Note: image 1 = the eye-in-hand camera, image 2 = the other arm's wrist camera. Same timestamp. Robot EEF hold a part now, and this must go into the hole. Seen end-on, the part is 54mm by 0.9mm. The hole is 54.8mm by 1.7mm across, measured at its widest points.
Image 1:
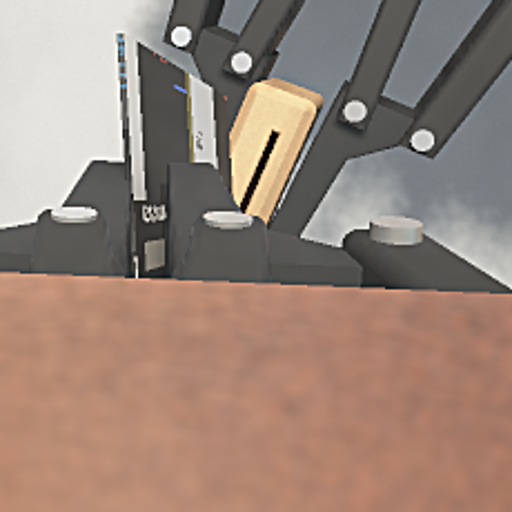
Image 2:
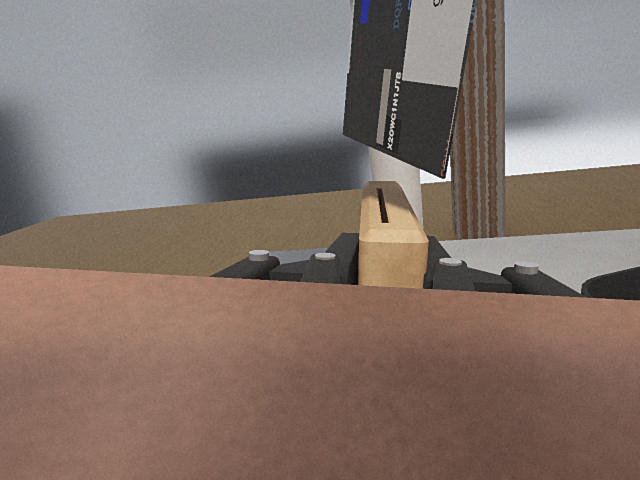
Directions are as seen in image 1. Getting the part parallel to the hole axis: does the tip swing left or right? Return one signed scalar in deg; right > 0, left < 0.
-1.4
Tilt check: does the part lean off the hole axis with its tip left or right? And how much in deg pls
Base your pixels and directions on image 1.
Right, 1.4 degrees
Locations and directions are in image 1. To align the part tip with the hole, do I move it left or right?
Left
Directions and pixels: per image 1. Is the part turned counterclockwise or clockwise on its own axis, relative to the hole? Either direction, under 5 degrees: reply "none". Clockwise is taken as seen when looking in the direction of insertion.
Counterclockwise
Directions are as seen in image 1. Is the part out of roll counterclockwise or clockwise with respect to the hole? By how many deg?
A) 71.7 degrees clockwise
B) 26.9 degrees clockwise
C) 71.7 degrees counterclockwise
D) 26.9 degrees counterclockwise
D
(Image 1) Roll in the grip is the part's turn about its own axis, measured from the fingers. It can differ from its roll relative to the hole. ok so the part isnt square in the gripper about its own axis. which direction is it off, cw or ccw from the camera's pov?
ccw
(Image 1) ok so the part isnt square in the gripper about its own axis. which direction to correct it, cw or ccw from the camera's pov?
cw
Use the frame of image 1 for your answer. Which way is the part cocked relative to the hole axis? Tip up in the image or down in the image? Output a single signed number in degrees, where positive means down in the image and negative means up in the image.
8.1
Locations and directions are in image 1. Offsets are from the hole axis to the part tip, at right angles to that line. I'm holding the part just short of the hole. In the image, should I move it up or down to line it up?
down
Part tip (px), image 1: (232, 225)
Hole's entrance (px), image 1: (227, 244)
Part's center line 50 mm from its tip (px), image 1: (186, 232)
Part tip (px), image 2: (383, 152)
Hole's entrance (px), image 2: (381, 201)
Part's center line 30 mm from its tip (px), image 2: (398, 28)
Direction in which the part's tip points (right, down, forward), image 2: [-0.06, 0.92, 0.39]
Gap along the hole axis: 14.7 mm
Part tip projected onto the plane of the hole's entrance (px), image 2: (381, 206)
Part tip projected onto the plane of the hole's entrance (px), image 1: (241, 214)
